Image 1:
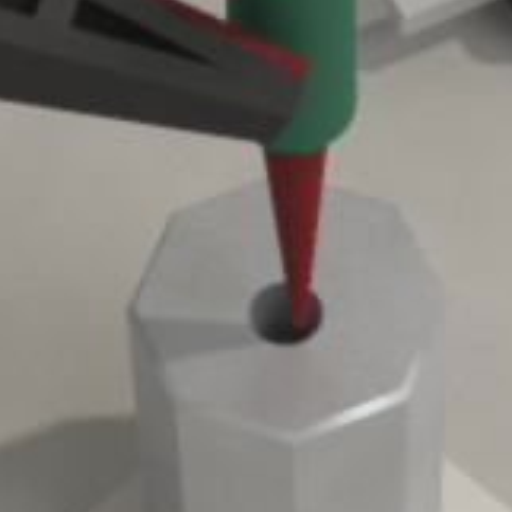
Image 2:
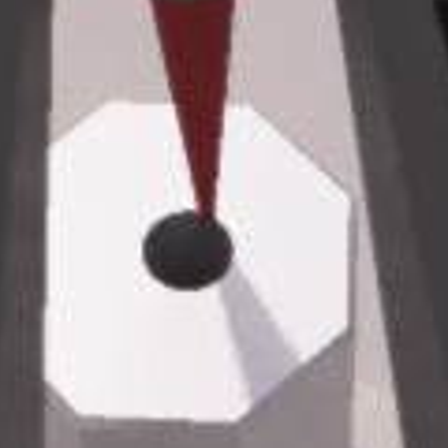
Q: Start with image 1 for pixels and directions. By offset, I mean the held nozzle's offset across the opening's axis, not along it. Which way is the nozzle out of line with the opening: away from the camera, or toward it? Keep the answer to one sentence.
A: It is out of line toward the camera.
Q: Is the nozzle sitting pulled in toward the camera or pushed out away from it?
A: Pulled in toward the camera, 2 mm.
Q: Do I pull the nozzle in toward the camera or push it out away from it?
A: Push it out away from the camera, 2 mm.
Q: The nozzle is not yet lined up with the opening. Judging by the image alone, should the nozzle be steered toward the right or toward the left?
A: Toward the left
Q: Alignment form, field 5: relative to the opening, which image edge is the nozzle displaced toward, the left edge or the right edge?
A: Right edge
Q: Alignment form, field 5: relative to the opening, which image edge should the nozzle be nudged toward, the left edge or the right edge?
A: Left edge
